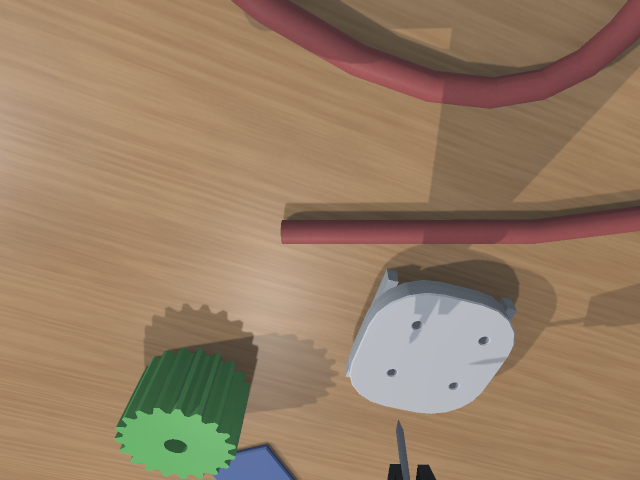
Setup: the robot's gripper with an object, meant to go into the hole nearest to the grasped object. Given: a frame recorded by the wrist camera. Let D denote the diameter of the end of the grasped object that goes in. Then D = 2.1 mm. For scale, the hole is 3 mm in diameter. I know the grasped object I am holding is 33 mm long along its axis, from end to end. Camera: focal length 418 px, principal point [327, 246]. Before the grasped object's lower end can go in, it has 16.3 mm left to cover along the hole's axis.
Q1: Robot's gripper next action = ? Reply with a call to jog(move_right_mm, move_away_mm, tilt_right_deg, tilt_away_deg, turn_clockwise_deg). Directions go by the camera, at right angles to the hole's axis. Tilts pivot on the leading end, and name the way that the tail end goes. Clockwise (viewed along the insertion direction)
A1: jog(0.1, -0.4, 0, 0, 0)
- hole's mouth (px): [392, 373]
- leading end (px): [398, 420]
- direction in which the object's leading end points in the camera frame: [0.03, -0.54, 0.84]
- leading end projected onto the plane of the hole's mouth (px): [392, 373]
